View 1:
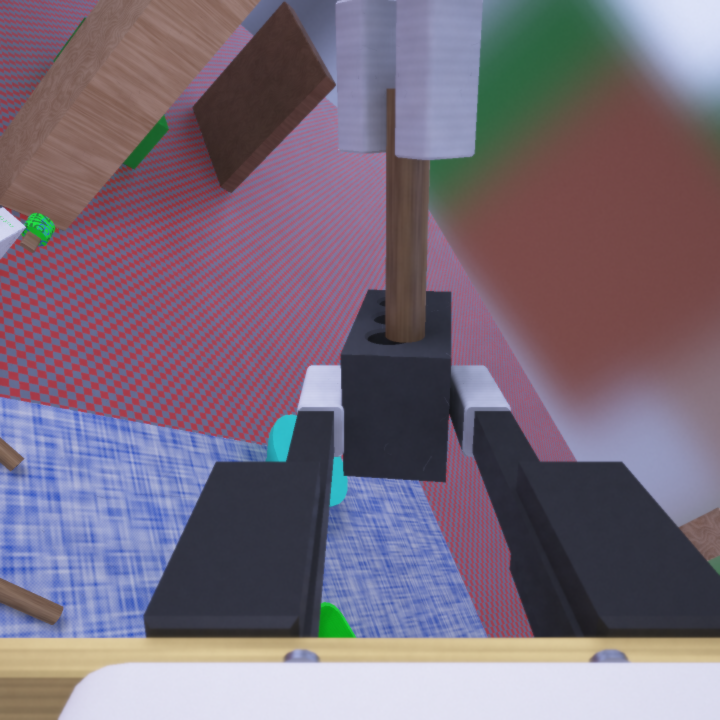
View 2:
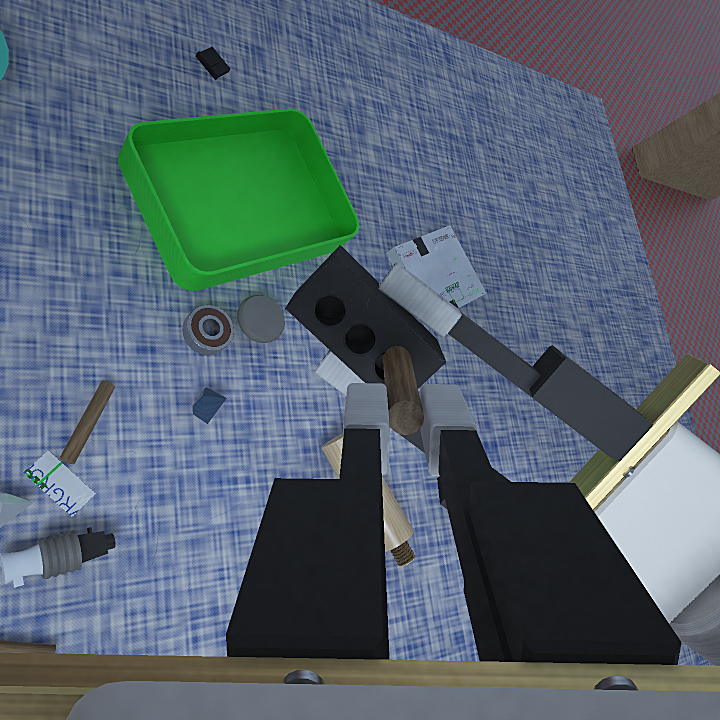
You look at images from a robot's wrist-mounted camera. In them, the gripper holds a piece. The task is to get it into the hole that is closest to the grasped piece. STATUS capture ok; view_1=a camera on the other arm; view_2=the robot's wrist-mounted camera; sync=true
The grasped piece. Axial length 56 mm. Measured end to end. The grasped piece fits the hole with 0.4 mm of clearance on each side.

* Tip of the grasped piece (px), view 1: [405, 335]
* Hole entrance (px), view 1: [388, 336]
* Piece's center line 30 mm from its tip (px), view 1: [407, 212]
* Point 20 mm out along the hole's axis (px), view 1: [389, 256]
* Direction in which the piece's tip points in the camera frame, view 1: [0.01, 0.92, 0.38]
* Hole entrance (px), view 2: [389, 367]
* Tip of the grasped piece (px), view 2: [396, 359]
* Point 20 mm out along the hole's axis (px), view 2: [391, 385]
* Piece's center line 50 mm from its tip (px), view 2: [404, 409]
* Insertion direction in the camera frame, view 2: [0.01, -0.28, 0.96]
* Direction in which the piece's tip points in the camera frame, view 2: [0.01, -0.28, 0.96]
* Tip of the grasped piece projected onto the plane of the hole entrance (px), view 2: [396, 359]
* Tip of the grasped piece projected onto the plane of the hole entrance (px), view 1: [405, 336]
